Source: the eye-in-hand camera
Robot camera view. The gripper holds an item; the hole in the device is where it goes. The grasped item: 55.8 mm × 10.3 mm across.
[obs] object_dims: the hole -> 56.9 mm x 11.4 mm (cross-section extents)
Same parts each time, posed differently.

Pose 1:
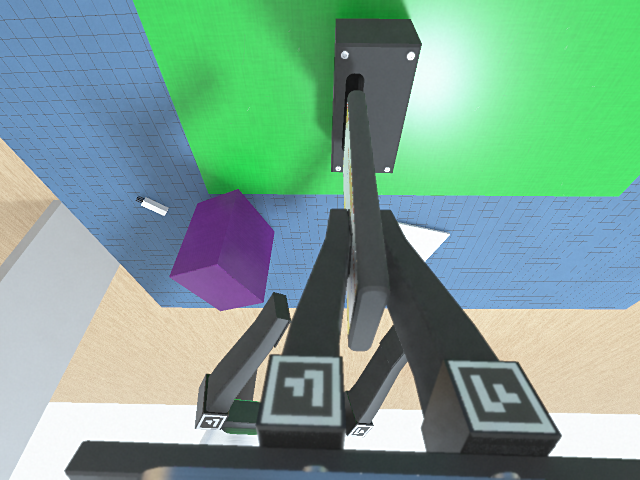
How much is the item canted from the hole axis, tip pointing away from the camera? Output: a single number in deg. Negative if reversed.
0

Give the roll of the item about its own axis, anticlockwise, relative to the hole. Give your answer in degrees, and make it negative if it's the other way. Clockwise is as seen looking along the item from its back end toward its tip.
0

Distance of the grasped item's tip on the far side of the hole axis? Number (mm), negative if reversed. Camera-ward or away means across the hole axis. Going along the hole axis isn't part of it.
0.0

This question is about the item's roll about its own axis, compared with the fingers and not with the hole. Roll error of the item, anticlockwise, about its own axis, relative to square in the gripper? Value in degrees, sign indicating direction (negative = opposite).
0
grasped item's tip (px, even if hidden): (353,133)
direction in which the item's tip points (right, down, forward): [0.03, -0.78, 0.63]

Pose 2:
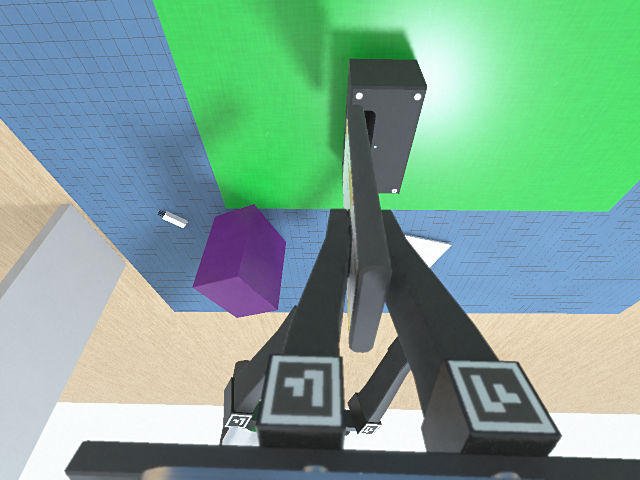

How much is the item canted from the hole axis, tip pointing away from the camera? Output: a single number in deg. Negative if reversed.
7

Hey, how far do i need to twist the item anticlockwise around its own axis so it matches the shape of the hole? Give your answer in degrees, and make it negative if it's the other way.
0

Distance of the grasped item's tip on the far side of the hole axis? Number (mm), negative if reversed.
-18.1

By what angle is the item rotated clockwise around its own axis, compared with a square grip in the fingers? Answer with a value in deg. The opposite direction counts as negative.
0
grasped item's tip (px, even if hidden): (352,146)
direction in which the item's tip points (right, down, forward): [0.03, -0.70, 0.72]

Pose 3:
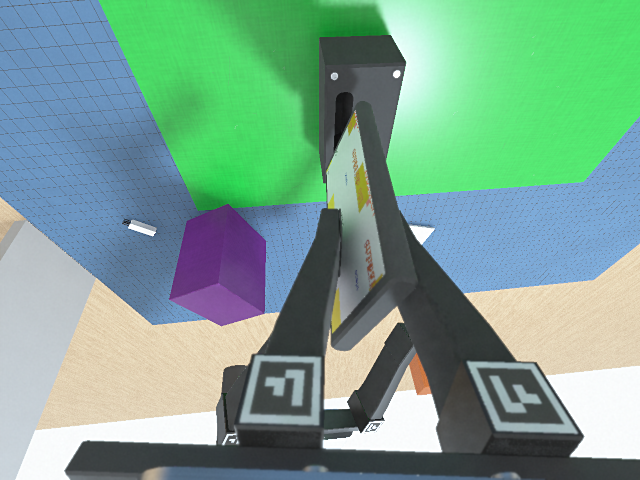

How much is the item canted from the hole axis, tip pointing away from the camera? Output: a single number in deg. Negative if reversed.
6

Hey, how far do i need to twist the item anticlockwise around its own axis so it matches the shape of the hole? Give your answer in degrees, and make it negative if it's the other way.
21

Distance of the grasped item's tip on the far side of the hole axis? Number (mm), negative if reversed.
-5.0

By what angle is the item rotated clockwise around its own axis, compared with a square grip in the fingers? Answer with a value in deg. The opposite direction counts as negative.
21
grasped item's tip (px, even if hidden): (346,141)
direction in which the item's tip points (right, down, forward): [0.00, -0.73, 0.68]

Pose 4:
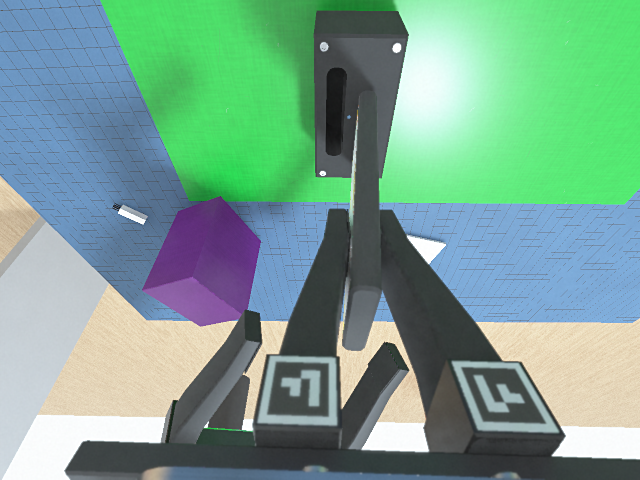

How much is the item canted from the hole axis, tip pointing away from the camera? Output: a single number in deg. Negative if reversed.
-1

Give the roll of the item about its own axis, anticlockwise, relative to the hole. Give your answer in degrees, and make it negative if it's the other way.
0

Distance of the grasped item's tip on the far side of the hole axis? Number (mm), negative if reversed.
11.9

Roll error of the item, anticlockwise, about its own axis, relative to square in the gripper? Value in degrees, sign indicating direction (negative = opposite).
0
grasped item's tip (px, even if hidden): (363,133)
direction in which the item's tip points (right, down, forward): [0.10, -0.78, 0.62]

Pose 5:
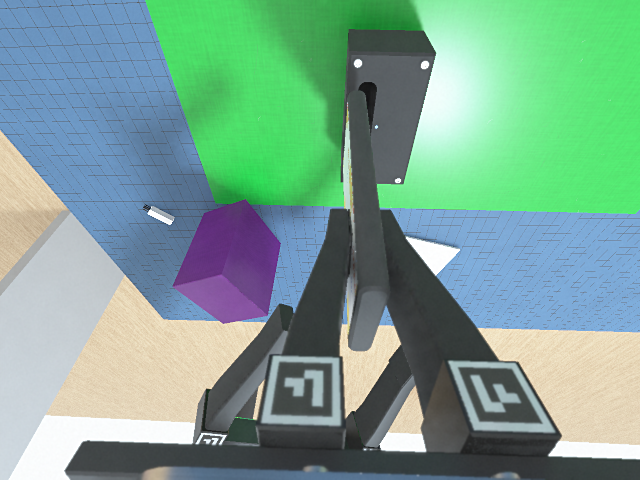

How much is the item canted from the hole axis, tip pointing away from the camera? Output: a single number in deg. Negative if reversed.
-3

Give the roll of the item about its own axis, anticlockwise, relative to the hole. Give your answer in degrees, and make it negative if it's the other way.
0

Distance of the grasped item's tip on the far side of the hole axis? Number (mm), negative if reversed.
-2.7

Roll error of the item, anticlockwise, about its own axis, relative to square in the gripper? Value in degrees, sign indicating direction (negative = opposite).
0
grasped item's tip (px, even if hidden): (353,133)
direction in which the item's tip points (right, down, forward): [0.03, -0.78, 0.63]
